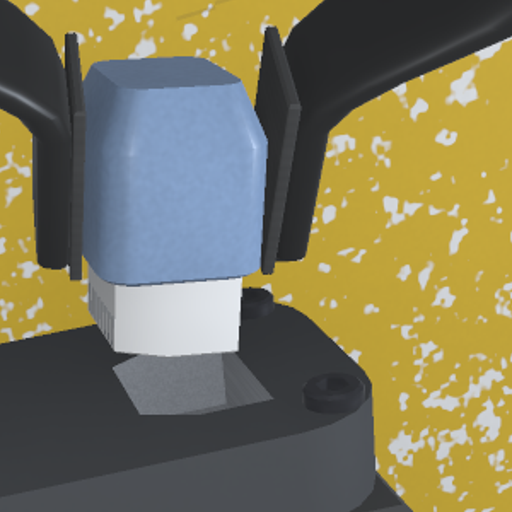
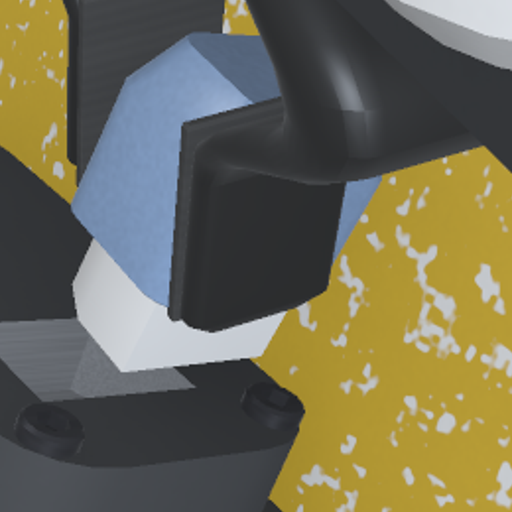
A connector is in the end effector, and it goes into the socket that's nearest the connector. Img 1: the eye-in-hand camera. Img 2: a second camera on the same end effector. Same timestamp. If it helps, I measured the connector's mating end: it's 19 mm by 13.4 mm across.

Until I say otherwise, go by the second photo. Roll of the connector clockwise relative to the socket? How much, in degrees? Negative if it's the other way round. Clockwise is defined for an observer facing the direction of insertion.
-1
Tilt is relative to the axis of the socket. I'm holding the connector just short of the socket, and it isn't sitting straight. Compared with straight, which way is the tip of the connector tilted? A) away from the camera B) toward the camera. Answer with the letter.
A
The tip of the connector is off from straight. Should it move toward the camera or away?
toward
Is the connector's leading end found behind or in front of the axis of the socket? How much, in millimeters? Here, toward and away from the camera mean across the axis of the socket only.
Behind, 7.0 mm
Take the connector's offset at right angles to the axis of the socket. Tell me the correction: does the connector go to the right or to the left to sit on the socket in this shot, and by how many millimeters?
To the left, 5.8 millimeters
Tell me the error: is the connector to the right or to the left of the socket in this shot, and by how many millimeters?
To the right, 5.8 millimeters
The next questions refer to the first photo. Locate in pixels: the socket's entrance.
[185, 377]
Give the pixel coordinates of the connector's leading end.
[156, 327]
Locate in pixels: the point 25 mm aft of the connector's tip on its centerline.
[162, 112]
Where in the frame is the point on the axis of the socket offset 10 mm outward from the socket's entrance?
[176, 294]
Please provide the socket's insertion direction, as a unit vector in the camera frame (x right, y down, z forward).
[0.16, 0.89, 0.43]
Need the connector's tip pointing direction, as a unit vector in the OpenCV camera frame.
[0.02, 0.90, 0.43]
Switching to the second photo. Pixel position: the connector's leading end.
[156, 323]
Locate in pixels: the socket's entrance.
[82, 356]
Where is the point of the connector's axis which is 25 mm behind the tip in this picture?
[263, 113]
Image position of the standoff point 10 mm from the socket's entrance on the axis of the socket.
[114, 268]
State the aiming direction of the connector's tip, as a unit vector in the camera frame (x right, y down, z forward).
[-0.34, 0.72, 0.60]
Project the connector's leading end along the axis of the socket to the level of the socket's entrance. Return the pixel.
[146, 347]
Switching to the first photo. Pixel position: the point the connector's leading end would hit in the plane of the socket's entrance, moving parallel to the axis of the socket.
[159, 349]
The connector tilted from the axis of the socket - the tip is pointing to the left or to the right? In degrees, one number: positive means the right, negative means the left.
-8
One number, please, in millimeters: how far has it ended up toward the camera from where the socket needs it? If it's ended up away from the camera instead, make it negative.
-8.7 mm
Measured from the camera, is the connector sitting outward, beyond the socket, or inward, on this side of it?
Outward
